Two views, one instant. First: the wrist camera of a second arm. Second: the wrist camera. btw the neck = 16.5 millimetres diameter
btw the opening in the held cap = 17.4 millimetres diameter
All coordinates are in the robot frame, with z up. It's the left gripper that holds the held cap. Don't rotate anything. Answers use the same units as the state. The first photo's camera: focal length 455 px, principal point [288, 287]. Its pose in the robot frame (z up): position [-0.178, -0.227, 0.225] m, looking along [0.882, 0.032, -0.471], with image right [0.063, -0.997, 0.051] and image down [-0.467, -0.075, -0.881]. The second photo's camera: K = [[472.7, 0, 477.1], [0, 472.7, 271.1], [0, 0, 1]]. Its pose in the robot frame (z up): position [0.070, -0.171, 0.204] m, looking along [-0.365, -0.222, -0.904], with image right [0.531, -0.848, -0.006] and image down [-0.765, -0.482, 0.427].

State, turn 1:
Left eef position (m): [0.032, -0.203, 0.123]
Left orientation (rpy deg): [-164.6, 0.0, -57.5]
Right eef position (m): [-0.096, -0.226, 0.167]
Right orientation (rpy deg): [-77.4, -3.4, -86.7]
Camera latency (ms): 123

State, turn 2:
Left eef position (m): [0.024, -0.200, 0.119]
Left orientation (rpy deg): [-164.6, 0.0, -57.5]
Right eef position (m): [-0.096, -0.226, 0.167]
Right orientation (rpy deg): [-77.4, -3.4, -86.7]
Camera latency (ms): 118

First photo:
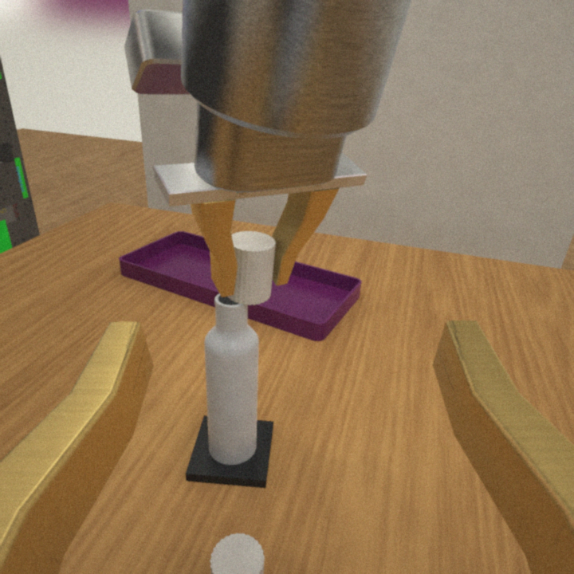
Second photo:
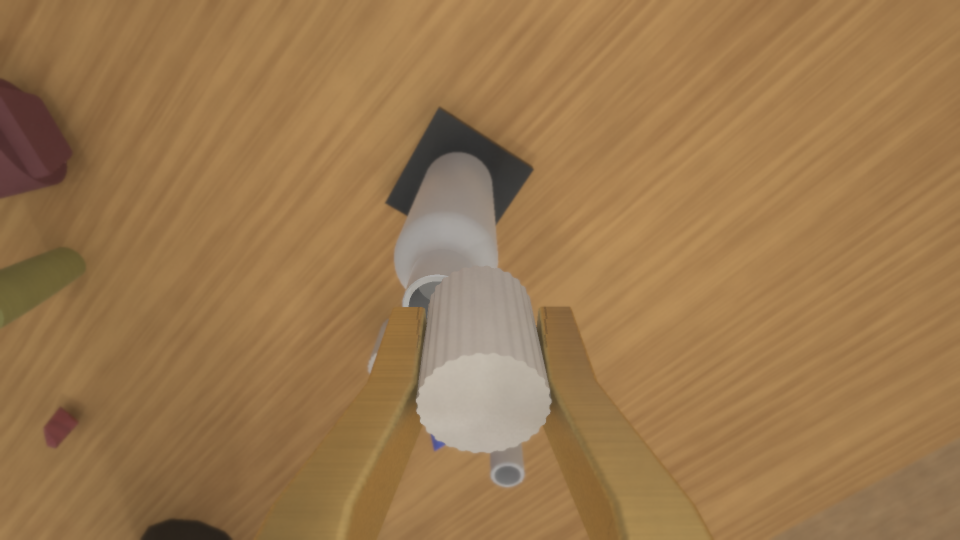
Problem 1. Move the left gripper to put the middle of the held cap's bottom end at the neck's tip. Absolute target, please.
[0.019, -0.192, 0.118]
